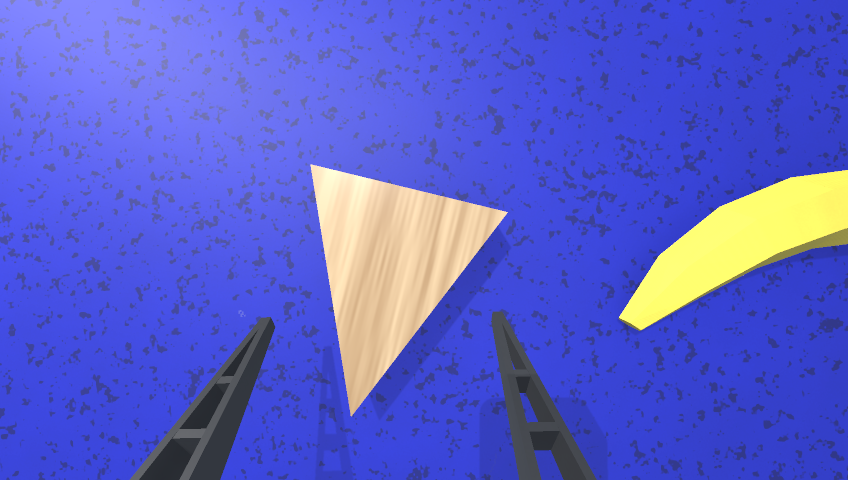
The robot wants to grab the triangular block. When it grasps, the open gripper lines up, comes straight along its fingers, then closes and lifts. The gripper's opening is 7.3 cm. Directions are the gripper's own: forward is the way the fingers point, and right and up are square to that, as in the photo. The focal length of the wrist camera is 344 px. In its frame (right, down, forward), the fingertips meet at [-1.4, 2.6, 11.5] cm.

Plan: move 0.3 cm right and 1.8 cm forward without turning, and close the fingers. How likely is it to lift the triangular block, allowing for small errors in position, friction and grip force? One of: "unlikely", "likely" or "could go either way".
unlikely
